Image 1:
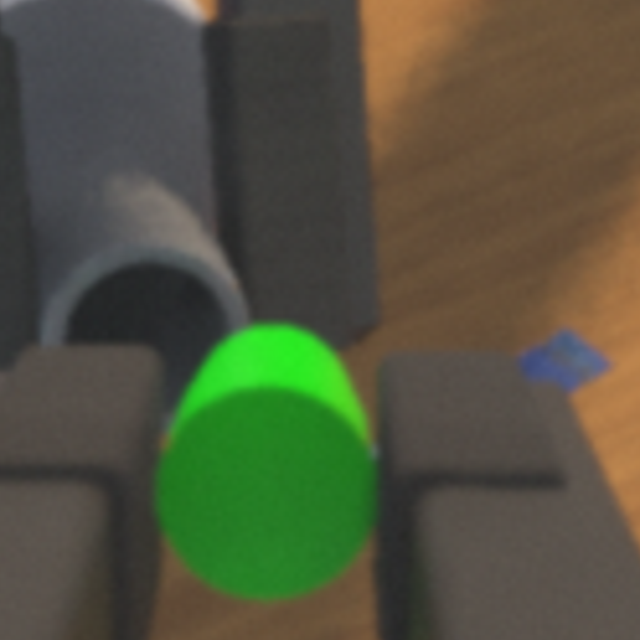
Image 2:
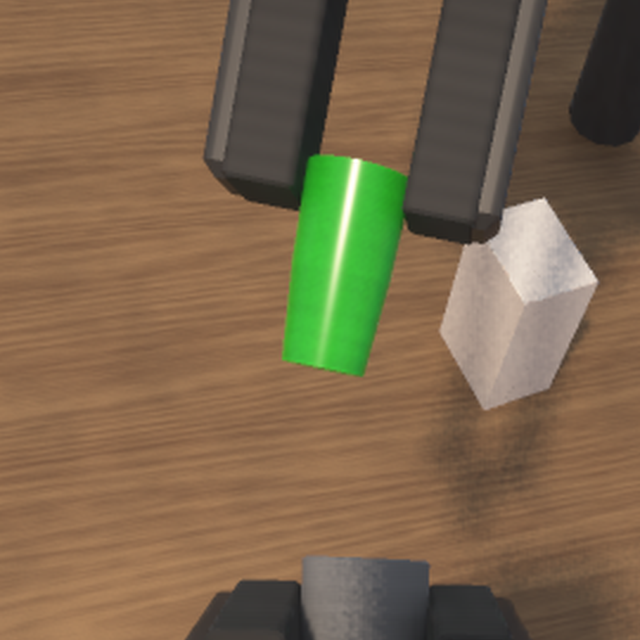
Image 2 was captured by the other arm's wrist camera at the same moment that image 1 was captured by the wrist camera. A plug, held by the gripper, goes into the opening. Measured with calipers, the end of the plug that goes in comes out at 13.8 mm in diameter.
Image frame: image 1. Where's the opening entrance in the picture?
[147, 342]
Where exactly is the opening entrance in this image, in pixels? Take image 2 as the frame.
[366, 558]
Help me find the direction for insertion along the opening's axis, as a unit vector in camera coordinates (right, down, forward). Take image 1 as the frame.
[-0.16, -0.32, 0.93]
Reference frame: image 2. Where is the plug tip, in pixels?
[322, 368]
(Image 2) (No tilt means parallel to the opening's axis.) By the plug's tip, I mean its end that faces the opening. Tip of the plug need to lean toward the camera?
Yes
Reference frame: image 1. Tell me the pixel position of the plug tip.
[272, 400]
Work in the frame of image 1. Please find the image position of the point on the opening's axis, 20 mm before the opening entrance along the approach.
[173, 425]
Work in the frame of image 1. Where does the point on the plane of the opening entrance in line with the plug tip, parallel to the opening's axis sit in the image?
[227, 295]
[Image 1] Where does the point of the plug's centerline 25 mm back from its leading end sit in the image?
[267, 486]
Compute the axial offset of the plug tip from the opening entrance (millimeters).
26 mm
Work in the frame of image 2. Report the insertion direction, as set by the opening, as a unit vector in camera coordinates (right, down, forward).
[-0.04, 1.00, 0.00]
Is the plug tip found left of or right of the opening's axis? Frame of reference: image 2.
Left
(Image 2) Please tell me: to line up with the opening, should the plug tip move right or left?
Right
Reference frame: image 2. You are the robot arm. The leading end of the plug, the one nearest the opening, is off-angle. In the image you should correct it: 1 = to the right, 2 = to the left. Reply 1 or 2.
1
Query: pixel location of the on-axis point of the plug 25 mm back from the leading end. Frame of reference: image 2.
[357, 186]
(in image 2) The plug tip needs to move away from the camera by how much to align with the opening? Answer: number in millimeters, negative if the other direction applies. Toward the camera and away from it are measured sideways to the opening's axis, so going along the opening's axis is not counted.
3
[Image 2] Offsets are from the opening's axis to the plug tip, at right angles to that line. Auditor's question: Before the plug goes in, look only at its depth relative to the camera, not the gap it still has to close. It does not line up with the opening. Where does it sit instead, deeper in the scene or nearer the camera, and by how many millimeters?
Nearer the camera, 3 mm
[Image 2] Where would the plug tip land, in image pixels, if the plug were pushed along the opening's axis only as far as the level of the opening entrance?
[314, 556]
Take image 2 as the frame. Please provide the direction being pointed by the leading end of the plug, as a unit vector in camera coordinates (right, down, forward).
[-0.20, 0.97, 0.14]
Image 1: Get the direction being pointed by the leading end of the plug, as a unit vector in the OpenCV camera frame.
[0.00, -0.20, 0.98]
